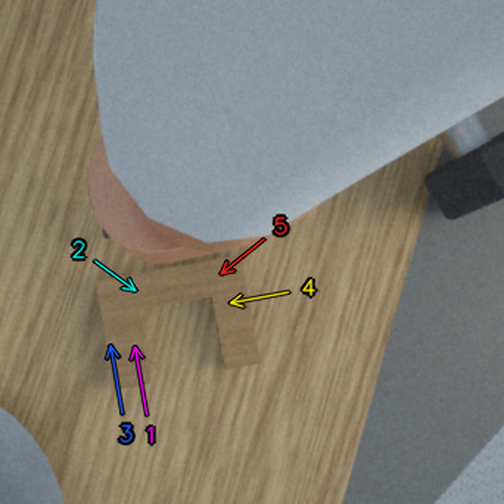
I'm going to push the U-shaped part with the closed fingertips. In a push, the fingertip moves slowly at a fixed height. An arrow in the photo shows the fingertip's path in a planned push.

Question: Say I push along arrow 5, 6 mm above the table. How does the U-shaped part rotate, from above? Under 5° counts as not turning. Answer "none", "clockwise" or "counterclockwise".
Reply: none
